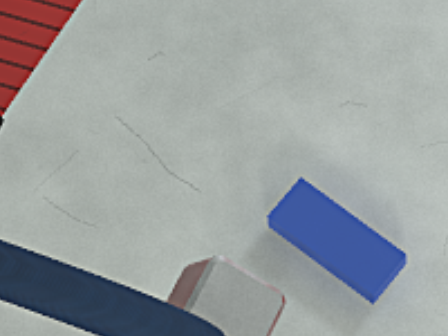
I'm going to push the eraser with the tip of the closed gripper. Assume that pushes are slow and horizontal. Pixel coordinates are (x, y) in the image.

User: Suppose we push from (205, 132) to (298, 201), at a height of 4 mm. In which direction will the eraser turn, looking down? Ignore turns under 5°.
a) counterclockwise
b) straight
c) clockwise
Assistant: b
